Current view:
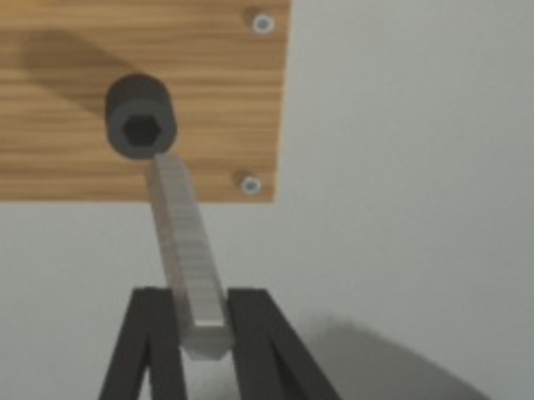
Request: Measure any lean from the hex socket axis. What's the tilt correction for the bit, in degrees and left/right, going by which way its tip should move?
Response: 3° right
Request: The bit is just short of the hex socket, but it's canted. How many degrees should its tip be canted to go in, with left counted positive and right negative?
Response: -3°
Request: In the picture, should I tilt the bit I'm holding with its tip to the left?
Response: No
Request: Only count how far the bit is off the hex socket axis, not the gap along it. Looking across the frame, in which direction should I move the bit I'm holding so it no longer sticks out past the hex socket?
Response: To the left.
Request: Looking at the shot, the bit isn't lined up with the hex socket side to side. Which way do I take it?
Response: Left
